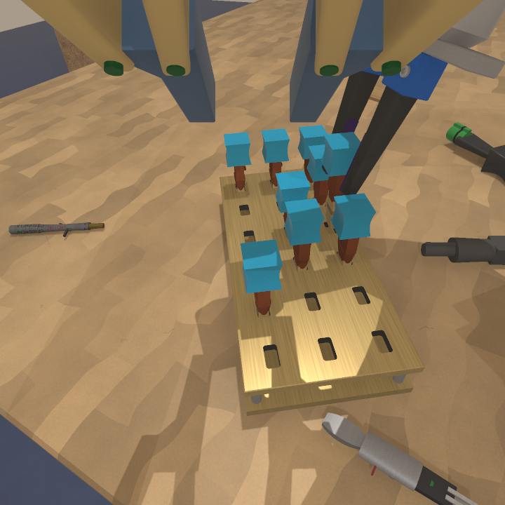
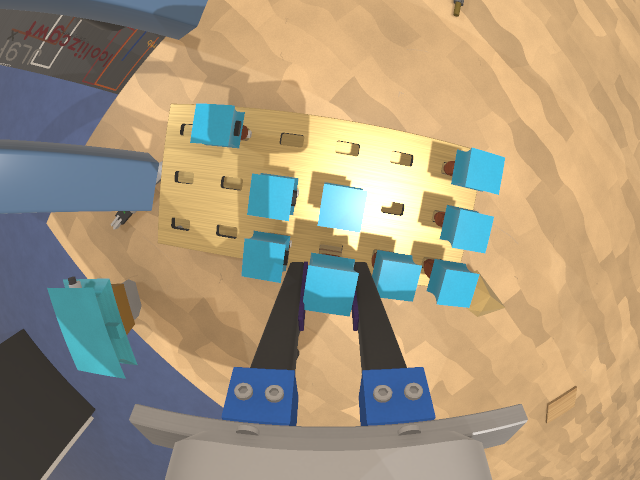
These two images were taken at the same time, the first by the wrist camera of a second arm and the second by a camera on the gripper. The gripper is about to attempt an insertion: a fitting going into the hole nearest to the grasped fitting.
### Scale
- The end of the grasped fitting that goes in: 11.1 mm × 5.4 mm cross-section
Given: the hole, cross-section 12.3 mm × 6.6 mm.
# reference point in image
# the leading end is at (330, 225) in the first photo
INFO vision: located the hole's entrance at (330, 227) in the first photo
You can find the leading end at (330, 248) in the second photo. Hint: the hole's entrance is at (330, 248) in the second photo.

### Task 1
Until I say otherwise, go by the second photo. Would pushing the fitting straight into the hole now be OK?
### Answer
Yes. It's lined up and straight, so guide it straight in.
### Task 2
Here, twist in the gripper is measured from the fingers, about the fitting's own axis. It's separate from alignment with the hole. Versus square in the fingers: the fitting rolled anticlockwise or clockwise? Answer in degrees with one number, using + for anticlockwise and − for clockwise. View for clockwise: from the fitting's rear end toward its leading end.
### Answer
-9
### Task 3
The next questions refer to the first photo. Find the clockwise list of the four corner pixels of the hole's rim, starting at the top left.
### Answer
(323, 222), (333, 221), (338, 233), (328, 234)
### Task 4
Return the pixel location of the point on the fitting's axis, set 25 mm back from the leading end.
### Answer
(335, 193)
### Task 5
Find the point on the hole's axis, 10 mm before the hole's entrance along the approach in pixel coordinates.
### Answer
(332, 215)
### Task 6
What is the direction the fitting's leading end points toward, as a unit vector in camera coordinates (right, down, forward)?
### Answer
[0.04, 0.72, 0.69]
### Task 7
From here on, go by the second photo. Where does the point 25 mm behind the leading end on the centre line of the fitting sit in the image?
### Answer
(329, 262)
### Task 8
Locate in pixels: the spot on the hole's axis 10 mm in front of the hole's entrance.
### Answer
(331, 253)
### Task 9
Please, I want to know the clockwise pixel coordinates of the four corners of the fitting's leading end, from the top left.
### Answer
(324, 244), (336, 246), (335, 252), (323, 250)
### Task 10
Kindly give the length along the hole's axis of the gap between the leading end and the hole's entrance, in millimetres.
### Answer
1.9 mm
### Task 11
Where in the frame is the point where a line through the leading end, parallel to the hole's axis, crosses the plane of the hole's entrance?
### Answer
(330, 247)
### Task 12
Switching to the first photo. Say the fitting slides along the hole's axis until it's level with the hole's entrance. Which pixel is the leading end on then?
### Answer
(330, 228)
